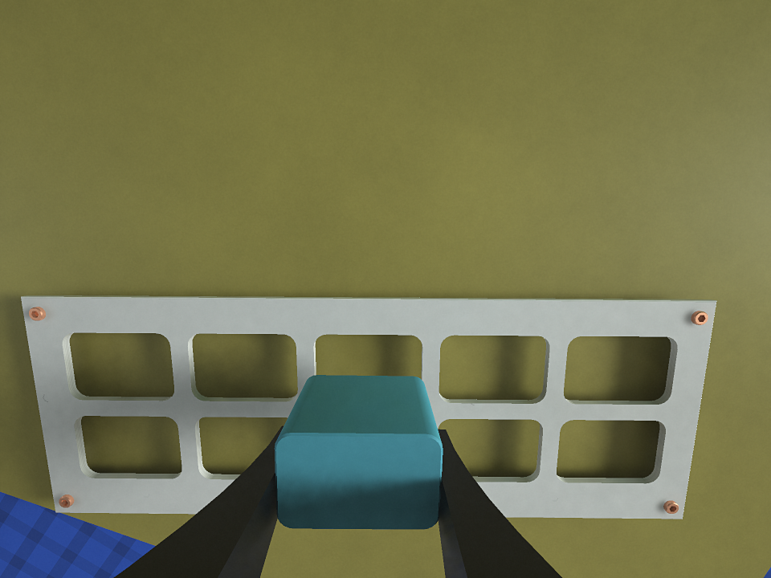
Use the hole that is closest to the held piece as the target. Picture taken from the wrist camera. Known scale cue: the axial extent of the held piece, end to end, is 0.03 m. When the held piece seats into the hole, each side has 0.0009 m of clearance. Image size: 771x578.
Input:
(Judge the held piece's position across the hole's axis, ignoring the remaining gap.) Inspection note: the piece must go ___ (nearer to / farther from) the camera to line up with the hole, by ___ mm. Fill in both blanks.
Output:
Nearer to, 5.8 mm
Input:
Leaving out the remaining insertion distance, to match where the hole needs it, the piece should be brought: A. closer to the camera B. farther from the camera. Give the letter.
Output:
A
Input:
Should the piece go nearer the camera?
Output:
Yes
